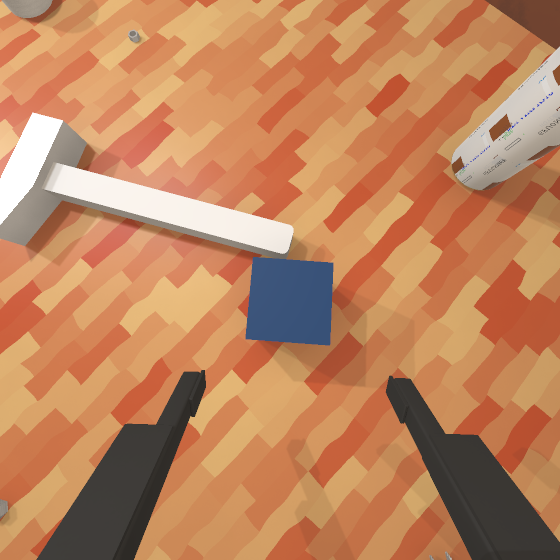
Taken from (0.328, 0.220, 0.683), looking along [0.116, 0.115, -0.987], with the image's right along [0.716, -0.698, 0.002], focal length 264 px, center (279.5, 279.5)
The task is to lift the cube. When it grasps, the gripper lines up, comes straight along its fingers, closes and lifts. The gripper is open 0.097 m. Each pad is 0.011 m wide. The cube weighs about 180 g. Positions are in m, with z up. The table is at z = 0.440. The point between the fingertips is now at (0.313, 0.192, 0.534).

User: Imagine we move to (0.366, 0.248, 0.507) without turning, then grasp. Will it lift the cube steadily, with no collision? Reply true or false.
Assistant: false

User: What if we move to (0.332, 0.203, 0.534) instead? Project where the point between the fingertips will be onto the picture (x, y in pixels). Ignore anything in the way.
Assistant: (306, 341)

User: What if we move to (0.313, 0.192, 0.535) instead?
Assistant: (296, 380)

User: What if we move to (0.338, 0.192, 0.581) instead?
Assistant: (350, 359)

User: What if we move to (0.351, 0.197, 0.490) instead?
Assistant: (323, 324)
